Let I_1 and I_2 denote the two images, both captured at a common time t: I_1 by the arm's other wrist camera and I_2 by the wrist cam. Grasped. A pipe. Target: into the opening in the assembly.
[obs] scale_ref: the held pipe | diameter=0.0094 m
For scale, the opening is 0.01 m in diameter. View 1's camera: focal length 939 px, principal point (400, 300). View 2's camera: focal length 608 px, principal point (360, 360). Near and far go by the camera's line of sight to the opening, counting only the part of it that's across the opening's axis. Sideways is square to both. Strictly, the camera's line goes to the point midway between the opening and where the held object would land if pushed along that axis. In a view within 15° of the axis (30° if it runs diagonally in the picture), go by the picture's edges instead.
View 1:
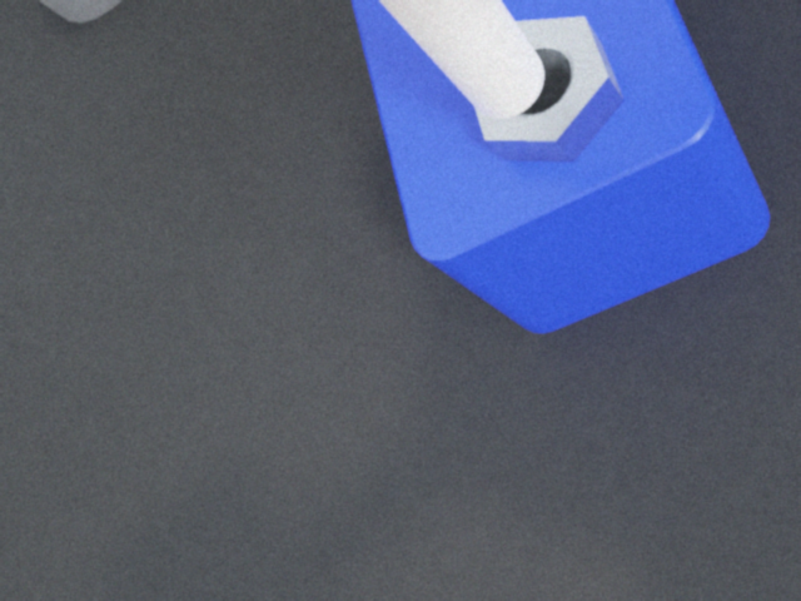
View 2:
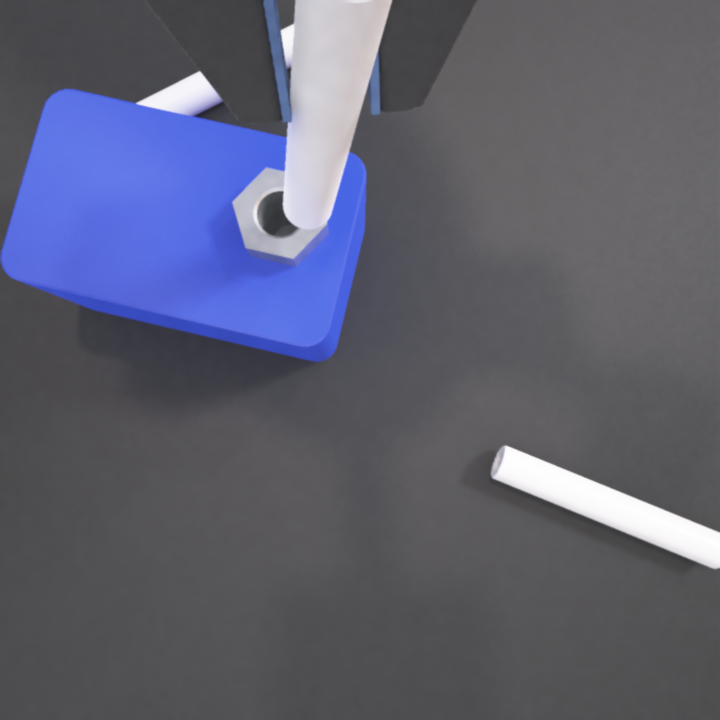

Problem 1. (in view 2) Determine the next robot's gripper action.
Tilt the pipe's back end 8.5° to the left, pivoting on its lower end. Move the pipe 5.8 mm to the left and 4.6 mm further from the camera. Then guide it straight in.
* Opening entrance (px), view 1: (534, 78)
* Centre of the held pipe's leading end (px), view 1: (505, 81)
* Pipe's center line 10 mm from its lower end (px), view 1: (477, 44)
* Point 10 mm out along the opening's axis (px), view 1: (503, 39)
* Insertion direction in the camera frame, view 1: [0.50, 0.30, 0.81]
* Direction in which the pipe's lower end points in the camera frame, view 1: [0.42, 0.20, 0.89]
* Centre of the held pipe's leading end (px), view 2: (307, 205)
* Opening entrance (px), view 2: (279, 212)
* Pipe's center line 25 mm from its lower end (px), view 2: (318, 145)
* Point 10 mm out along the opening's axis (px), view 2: (273, 196)
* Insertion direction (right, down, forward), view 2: [0.00, 0.09, 1.00]
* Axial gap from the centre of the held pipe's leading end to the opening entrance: 11.9 mm
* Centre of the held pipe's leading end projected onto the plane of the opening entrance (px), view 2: (312, 224)
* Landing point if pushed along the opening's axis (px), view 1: (543, 125)
